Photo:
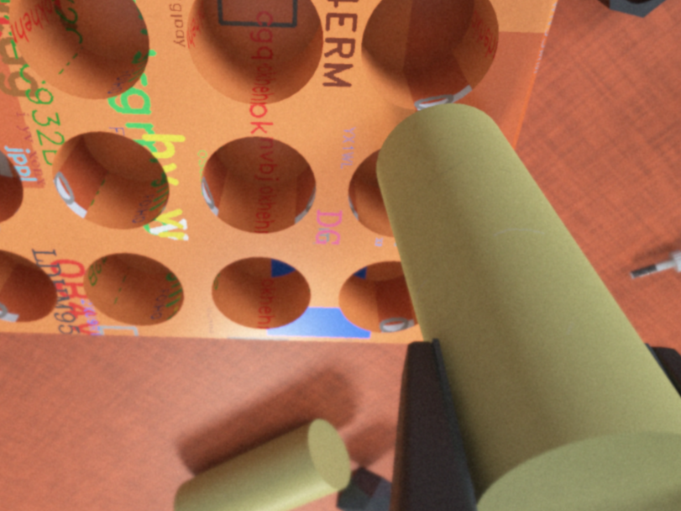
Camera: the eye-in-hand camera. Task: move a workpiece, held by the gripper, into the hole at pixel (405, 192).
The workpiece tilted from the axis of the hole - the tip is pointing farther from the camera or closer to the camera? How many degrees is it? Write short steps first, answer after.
Tip at [439, 162]
50 mm back along its center line: [508, 312]
If it were straight, that would be at [490, 312]
The difference has a component of 5.4 px farther from the camera
At about 4.01 px/mm, that's 5.4 / 4.01 = 1.3 mm
Its rear end leans asin(1.3 / 50) = 1° that way, so its tip points closer to the camera
=> closer, 1°
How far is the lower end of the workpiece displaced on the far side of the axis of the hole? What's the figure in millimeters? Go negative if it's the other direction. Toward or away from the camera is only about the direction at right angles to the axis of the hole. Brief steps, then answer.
Tip at [439, 162], hole at [405, 192]
Gap along the axis ≈ 8.7 mm
Pushed straight in, it lands at [433, 144]
Its miss has a component of 37.8 px closer to the camera
Scale that way ≈ 3.26 px/mm
Offset = 37.8 / 3.26 = 11.6 mm
=> -11.6
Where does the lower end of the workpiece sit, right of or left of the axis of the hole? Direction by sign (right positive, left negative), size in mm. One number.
10.1
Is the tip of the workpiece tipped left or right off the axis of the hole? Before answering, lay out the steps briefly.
Tip at [439, 162]
50 mm back along its center line: [508, 312]
If it were straight, that would be at [490, 312]
The difference has a component of 18.1 px right
At about 6.07 px/mm, that's 18.1 / 6.07 = 3.0 mm
Its rear end leans asin(3.0 / 50) = 3° that way, so its tip points left
=> left
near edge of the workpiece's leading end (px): [426, 107]
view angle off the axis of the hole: 34°
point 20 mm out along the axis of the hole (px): [415, 238]
